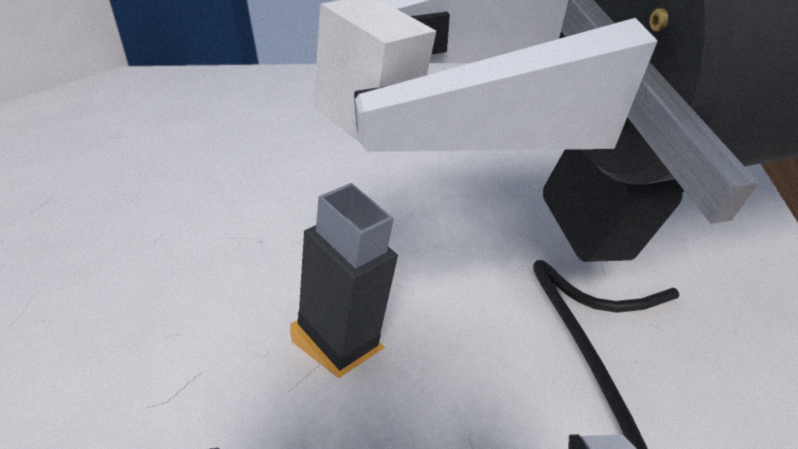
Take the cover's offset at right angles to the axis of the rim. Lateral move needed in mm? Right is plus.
1 mm

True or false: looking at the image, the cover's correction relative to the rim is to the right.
True

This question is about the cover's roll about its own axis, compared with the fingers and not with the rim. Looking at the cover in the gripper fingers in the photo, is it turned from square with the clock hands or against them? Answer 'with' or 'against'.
against

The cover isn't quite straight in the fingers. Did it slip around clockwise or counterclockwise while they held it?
It slipped around counterclockwise, 29 degrees.

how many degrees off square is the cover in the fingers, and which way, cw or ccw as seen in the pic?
29° ccw

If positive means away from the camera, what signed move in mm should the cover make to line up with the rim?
-6 mm

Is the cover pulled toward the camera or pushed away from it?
pushed

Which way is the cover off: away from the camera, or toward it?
away
